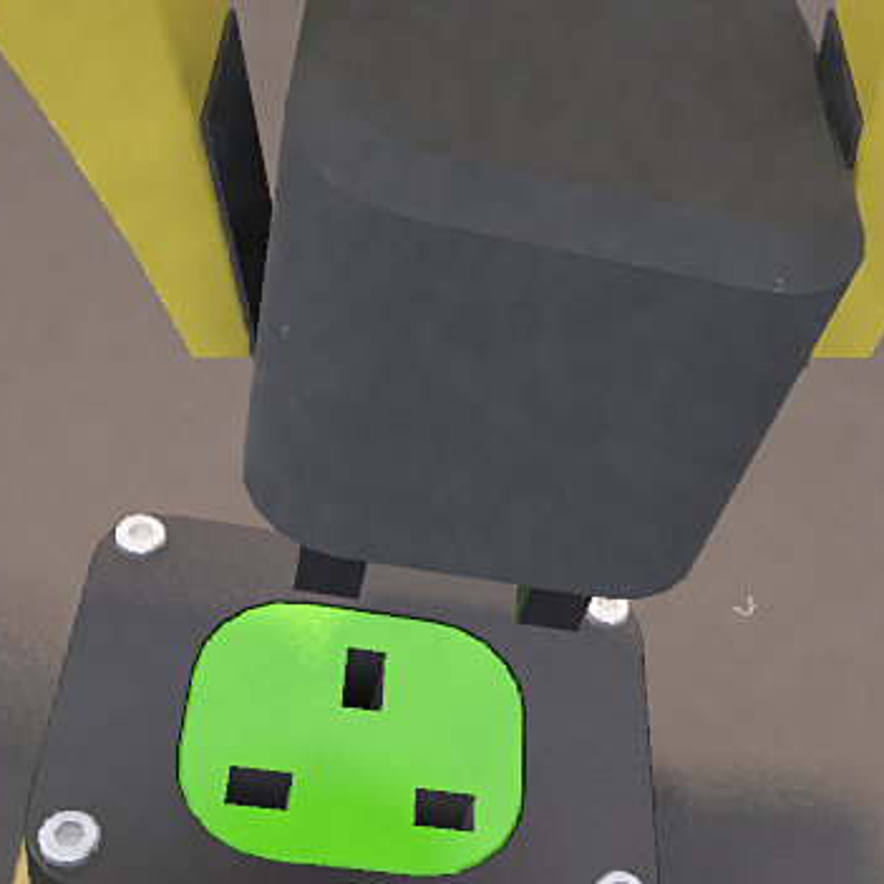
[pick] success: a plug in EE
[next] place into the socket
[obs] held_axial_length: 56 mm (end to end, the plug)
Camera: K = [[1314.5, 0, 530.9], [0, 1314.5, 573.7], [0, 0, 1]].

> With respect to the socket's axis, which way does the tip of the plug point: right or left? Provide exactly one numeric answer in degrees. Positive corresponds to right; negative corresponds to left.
0

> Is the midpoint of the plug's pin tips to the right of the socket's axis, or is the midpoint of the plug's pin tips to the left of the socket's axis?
right

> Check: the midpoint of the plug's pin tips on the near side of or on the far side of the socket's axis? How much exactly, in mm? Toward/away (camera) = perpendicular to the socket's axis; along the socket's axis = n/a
far side, 4.1 mm
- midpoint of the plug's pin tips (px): (441, 525)
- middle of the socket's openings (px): (359, 730)
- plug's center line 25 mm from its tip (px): (496, 348)
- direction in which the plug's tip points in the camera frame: [-0.25, 0.60, 0.76]
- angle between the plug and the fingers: 14°
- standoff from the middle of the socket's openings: 36.0 mm
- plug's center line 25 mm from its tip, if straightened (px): (496, 349)
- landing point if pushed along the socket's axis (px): (385, 708)
